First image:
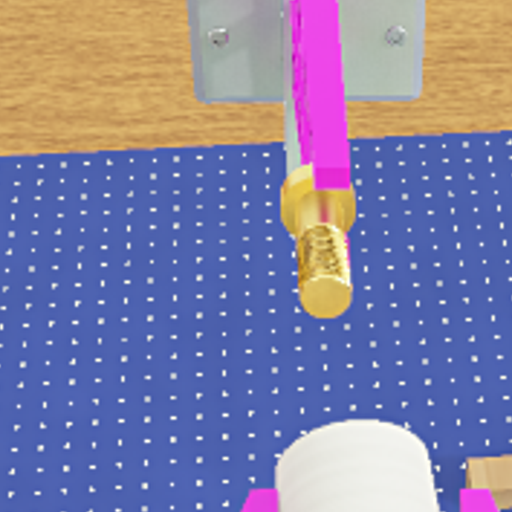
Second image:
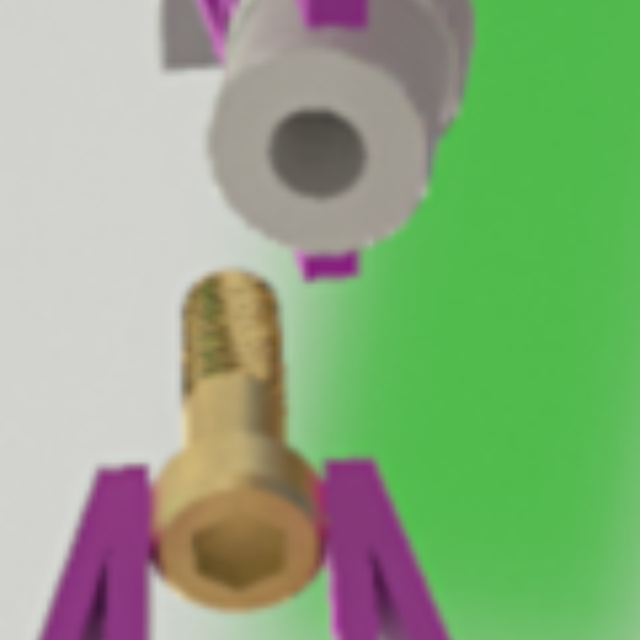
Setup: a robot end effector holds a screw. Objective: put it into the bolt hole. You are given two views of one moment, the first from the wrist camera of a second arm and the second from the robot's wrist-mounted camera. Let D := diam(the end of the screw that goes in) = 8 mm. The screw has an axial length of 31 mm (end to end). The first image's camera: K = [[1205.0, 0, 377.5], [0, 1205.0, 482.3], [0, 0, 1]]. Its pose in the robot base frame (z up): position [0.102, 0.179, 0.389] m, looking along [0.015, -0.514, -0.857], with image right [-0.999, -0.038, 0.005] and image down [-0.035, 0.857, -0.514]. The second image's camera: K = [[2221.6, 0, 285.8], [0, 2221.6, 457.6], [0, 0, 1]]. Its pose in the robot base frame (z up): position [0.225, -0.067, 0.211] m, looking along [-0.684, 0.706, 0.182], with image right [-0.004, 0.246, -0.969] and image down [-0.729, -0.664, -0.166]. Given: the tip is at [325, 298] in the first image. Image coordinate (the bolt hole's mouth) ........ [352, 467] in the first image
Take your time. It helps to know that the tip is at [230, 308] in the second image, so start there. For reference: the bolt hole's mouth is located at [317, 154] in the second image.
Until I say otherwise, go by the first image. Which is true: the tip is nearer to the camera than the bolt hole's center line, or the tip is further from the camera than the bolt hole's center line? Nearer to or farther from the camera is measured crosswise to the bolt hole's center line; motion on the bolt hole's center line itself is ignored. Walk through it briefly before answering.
The first image: tip at [325, 298], bolt hole at [352, 467]
The second image: tip at [230, 308], bolt hole at [317, 154]
Let g be the gap along the axis, d the offset away from the first image's camera, and s the offset to the right in the first image
s ≈ -0.3 mm
In the first image it looks 25.4 mm out along the axis: 0.8 g - 0.6 d = 25.4
In the second image it looks -2.9 mm across the axis (right is positive): 0.99 d + 0.17 s = -2.9
Solving: g = 29.6 mm, d = -2.9 mm
Answer: nearer
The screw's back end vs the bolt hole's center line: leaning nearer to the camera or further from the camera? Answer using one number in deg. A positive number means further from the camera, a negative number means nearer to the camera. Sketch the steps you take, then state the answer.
Tip at [325, 298]
30 mm back along its center line: [317, 196]
If it were straight, that would be at [307, 167]
The difference has a component of 27.8 px further from the camera
At about 4.84 px/mm, that's 27.8 / 4.84 = 5.7 mm
Its back end leans asin(5.7 / 30) = 11° that way, so its tip points nearer to the camera
Answer: +11
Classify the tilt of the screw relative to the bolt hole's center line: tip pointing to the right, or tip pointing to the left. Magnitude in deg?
left, 2 deg
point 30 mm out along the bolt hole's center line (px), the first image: [329, 309]
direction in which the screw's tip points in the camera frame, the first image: [0.08, 0.67, -0.73]
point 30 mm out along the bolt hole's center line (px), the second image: [264, 320]
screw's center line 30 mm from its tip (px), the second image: [238, 546]
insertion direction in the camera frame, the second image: [0.15, -0.55, 0.82]
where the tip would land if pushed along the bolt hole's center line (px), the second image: [286, 146]
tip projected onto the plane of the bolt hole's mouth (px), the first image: [347, 455]
